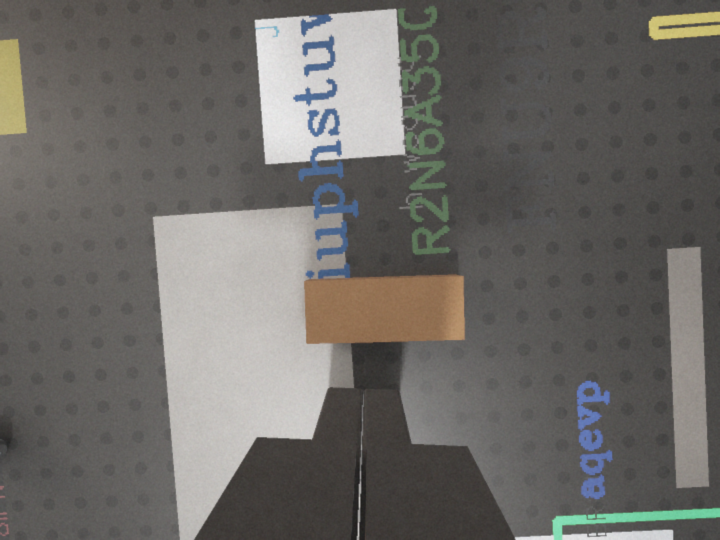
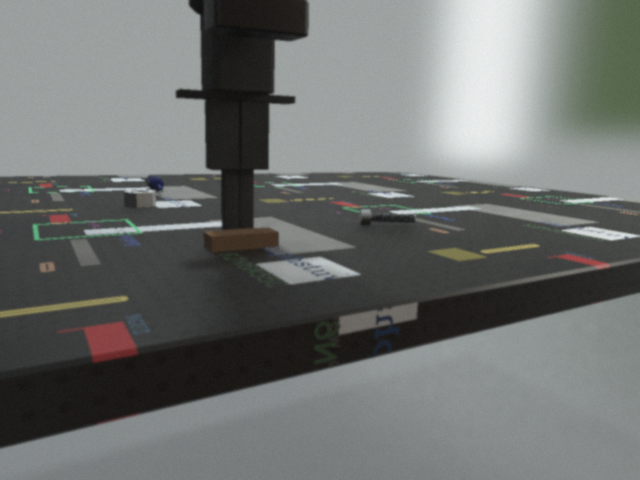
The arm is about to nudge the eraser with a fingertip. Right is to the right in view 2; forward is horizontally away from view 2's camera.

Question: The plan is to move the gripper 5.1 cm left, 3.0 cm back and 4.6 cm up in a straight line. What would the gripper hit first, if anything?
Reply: Nothing
